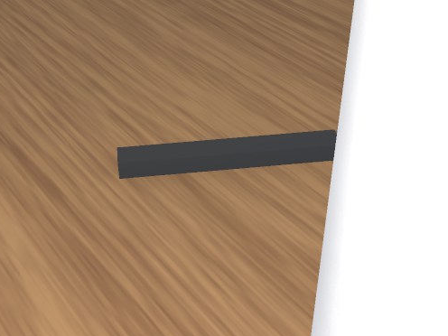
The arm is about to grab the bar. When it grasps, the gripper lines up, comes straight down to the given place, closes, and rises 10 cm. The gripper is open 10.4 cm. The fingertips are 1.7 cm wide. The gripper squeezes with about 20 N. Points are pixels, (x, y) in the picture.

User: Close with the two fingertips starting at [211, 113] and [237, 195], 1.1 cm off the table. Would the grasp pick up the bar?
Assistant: Yes
